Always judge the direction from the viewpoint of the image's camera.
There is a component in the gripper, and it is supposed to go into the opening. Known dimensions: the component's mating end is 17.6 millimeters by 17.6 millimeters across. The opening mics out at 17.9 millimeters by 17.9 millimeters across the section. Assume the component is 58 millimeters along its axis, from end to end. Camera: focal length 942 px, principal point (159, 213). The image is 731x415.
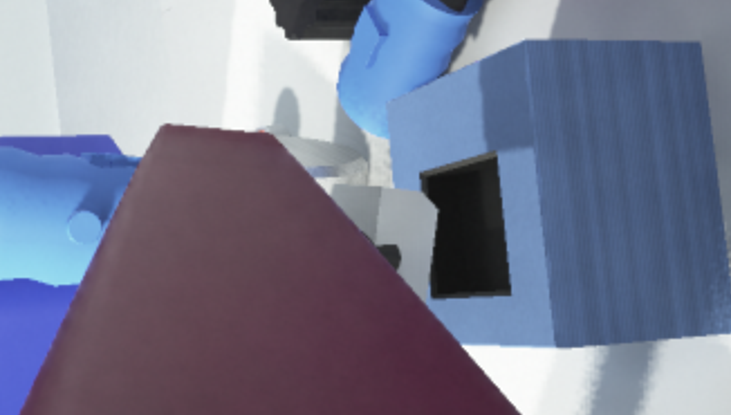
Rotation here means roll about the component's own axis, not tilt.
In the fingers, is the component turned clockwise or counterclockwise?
Counterclockwise
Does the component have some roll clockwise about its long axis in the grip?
No
